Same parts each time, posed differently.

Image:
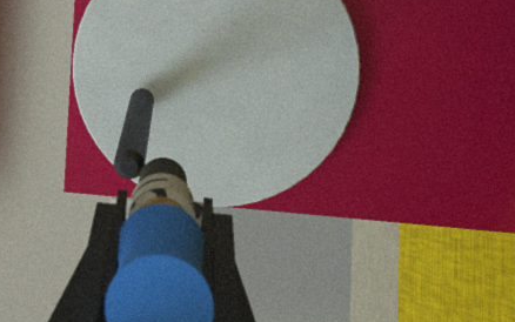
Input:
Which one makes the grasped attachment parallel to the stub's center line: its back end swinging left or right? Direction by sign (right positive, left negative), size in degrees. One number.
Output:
0
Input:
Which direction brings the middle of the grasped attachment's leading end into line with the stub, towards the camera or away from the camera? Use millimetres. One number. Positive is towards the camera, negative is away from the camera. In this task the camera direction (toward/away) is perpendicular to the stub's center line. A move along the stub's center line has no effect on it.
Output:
2
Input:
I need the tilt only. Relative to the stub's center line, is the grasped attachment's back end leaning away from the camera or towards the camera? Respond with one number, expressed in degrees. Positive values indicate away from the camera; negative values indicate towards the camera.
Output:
-6
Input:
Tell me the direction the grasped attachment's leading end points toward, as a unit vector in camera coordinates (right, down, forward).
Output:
[0.05, -0.04, 1.00]

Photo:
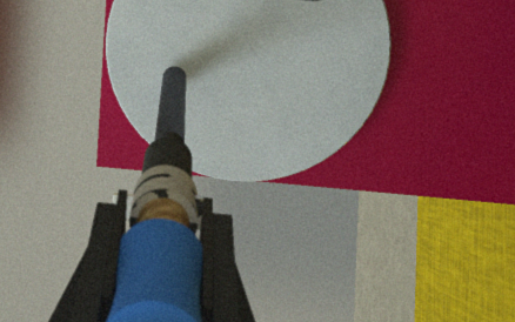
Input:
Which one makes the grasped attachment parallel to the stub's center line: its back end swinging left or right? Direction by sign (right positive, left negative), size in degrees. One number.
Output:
0
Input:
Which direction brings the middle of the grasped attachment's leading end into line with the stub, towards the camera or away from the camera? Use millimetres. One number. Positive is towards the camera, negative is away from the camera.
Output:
0
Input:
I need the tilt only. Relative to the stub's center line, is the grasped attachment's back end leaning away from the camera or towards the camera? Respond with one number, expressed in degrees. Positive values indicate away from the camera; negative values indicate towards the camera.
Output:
0
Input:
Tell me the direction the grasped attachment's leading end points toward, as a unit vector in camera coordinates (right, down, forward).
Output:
[0.08, -0.20, 0.98]

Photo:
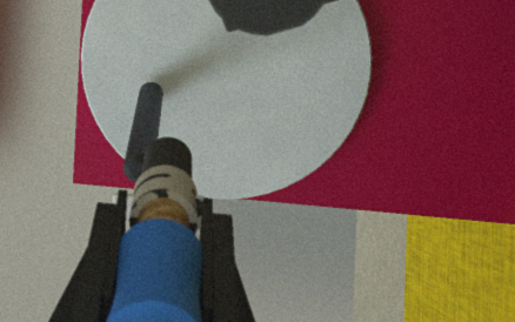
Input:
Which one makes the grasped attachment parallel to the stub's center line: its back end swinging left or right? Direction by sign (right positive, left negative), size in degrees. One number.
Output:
0
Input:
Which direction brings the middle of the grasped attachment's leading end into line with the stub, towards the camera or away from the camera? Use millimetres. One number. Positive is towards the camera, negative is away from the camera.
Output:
-4
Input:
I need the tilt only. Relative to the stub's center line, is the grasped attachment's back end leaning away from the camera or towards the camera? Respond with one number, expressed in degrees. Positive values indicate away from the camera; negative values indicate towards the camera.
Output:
0
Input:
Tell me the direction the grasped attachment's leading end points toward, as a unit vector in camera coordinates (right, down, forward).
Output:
[0.08, -0.20, 0.98]

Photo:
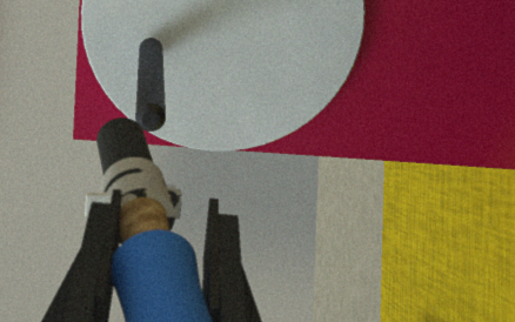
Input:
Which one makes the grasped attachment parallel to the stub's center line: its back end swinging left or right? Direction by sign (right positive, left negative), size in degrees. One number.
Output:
-10
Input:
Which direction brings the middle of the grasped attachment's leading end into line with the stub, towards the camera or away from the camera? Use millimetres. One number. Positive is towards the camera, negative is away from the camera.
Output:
2
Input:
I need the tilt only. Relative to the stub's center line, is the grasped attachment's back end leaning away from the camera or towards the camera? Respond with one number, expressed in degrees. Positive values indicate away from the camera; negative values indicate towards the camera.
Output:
6
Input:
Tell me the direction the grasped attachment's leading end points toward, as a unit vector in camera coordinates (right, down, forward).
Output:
[-0.13, -0.35, 0.93]

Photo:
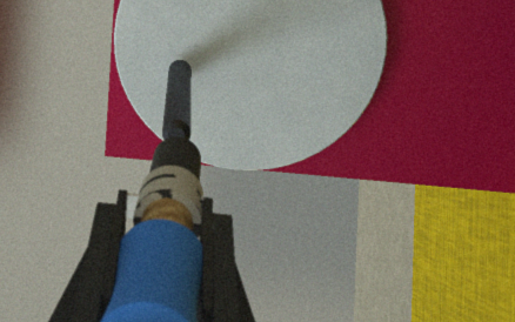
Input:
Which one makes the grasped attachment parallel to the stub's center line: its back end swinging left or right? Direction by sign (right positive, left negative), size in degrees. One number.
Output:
2
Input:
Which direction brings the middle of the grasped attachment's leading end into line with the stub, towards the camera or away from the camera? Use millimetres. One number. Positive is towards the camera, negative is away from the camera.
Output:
-1
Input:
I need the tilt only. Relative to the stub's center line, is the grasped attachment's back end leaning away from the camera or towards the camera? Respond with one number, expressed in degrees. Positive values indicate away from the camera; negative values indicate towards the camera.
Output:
0
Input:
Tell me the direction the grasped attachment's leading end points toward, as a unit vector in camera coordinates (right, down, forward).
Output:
[0.12, -0.21, 0.97]
